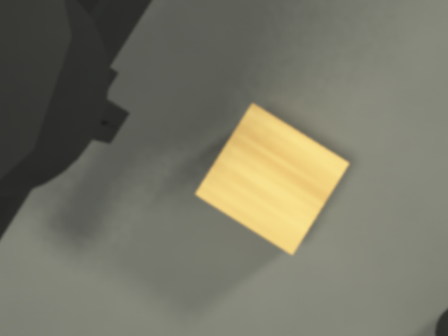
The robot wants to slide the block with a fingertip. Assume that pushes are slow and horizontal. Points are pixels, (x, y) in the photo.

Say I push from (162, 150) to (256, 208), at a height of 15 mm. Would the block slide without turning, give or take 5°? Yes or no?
No
